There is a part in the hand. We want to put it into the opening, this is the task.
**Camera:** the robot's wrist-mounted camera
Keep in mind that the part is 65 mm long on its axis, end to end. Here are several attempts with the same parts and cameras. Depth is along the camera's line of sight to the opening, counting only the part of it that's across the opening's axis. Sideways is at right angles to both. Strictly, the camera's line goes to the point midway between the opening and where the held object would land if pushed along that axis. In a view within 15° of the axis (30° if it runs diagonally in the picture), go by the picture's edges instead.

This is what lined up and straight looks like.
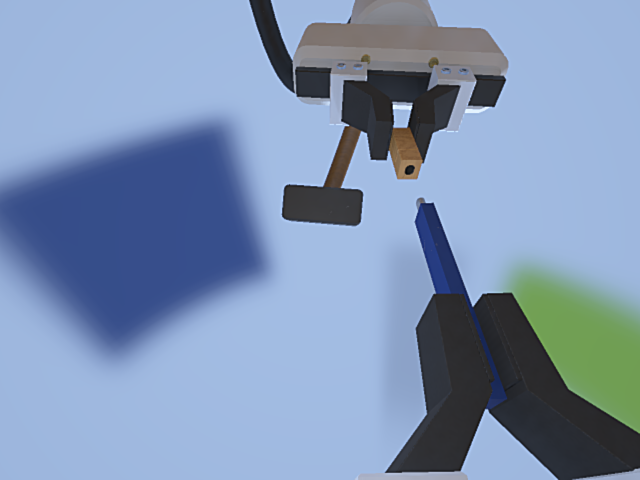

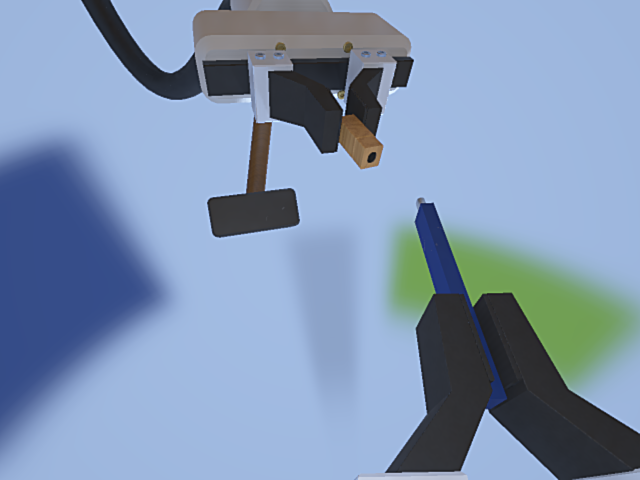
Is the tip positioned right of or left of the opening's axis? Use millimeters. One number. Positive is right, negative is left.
2.3

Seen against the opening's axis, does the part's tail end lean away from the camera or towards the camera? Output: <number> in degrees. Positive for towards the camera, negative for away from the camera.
16

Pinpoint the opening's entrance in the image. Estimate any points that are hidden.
(371, 157)

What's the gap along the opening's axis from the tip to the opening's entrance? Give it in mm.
22.6 mm

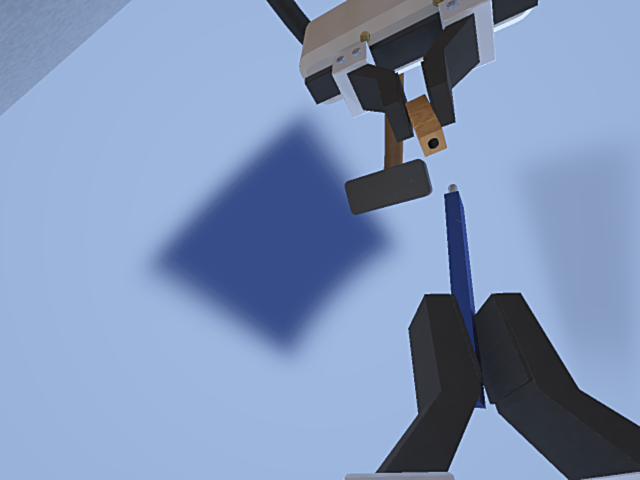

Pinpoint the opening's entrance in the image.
(433, 143)

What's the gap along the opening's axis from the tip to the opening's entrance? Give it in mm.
18.3 mm

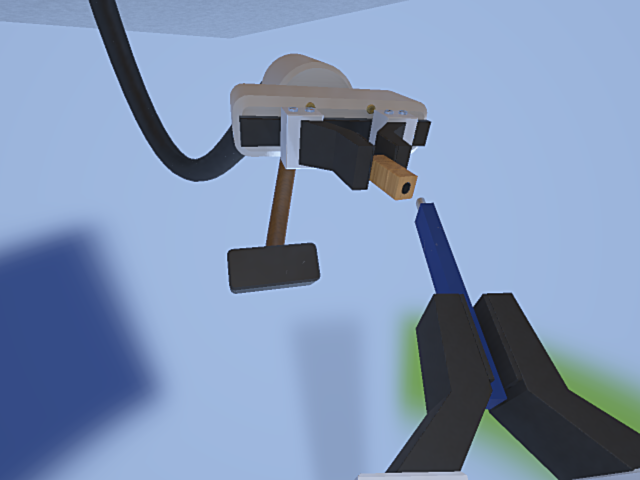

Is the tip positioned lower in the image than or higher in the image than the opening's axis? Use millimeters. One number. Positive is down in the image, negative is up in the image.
1.0

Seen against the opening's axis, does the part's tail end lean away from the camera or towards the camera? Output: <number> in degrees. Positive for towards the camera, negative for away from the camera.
9

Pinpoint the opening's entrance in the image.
(406, 188)

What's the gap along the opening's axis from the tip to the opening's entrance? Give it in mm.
8.7 mm

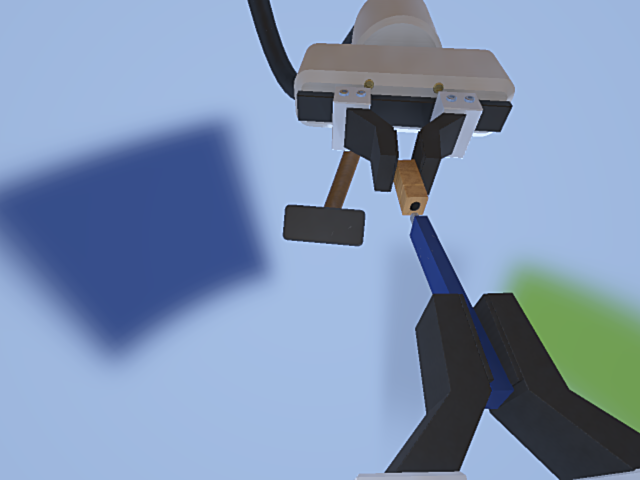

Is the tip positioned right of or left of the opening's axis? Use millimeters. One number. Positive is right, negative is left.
-1.4

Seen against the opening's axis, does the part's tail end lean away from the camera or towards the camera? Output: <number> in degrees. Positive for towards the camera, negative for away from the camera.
8

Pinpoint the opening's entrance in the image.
(415, 206)

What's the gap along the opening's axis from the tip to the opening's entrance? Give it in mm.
5.4 mm

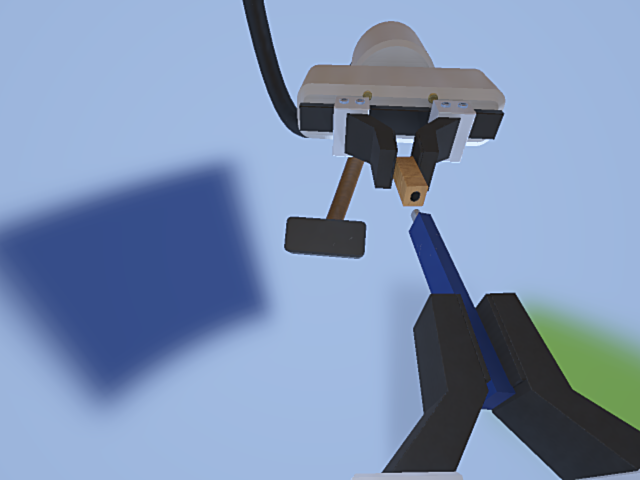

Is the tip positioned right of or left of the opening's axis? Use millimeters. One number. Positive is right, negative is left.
-2.3

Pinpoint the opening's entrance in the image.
(415, 196)

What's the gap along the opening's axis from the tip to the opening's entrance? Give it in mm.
9.7 mm

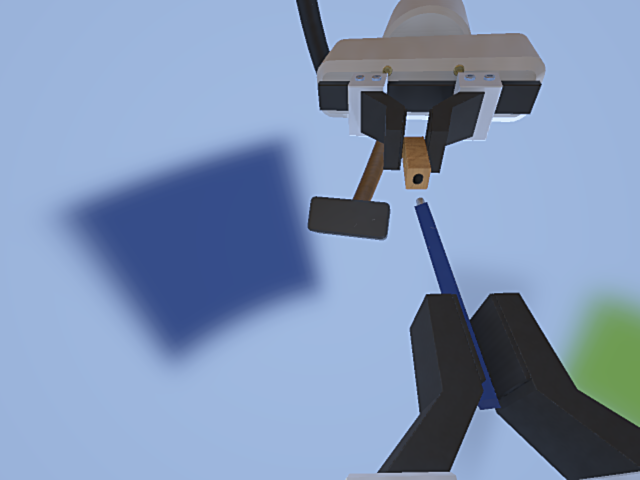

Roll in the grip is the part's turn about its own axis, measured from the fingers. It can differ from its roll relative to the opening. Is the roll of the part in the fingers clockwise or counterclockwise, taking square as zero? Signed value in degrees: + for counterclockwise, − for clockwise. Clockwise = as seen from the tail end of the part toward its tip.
28

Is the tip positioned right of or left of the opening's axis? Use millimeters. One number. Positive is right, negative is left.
-0.4

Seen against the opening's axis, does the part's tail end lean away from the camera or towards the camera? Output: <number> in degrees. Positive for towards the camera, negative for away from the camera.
-5

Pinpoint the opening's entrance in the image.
(417, 179)

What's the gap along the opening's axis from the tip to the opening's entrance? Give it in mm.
10.9 mm

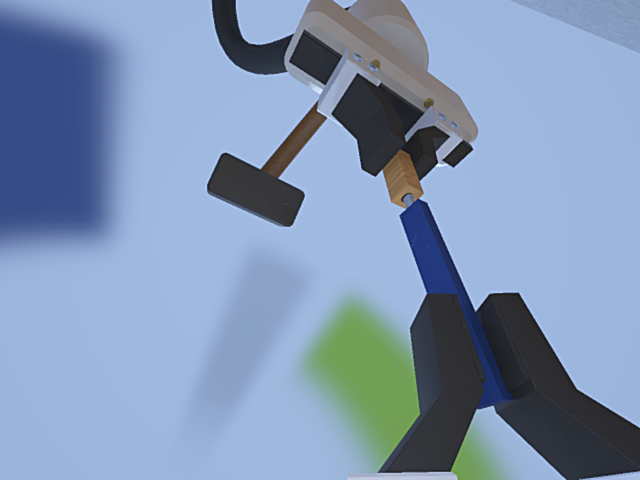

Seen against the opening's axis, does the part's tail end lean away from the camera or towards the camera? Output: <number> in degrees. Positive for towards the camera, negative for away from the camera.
-3

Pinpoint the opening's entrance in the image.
(407, 197)

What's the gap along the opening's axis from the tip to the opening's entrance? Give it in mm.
3.8 mm
